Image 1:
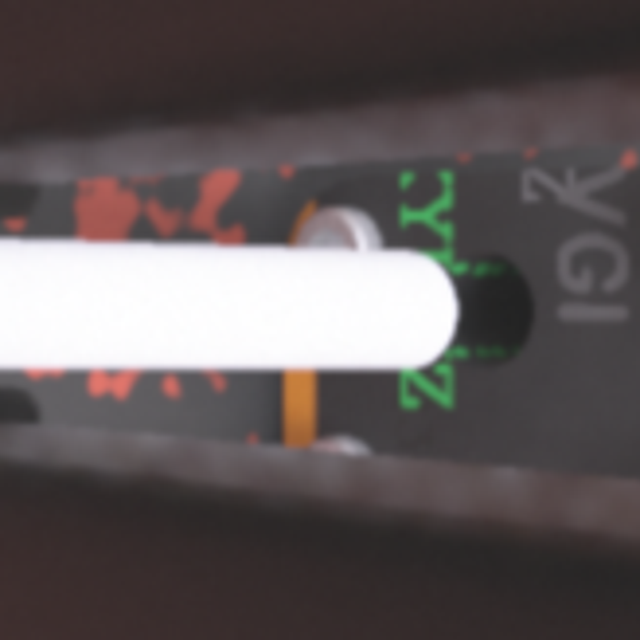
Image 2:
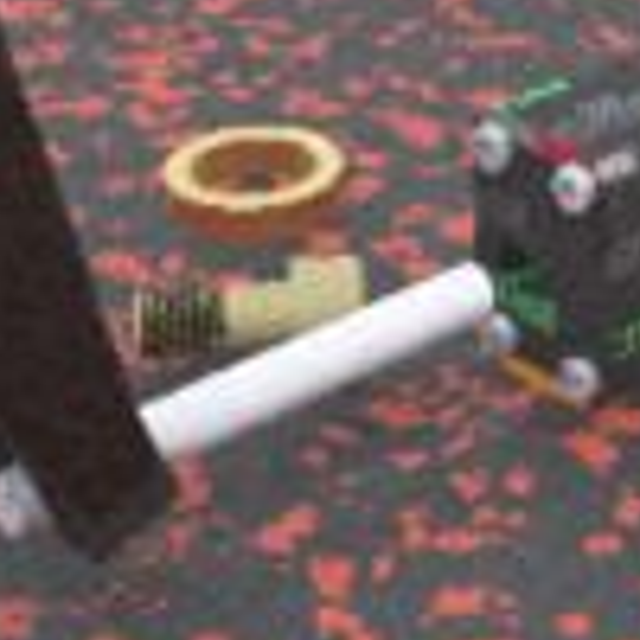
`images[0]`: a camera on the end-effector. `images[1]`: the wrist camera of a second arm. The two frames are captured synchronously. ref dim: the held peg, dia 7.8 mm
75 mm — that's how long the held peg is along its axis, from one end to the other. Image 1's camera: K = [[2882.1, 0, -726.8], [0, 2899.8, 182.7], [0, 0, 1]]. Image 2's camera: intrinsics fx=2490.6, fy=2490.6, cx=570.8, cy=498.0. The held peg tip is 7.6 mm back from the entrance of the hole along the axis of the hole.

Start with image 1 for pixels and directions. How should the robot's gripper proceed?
It's lined up and straight, so guide it straight in.
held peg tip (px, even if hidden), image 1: [409, 309]
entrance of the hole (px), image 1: [482, 310]
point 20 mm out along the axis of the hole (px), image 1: [284, 308]
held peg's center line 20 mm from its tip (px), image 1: [204, 306]
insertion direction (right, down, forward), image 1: [0.86, 0.03, 0.50]
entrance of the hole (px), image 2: [519, 271]
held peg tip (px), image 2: [477, 291]
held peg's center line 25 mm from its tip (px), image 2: [331, 357]
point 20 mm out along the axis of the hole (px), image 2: [406, 323]
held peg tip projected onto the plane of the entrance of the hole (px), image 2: [519, 271]
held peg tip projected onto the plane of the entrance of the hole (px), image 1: [482, 310]
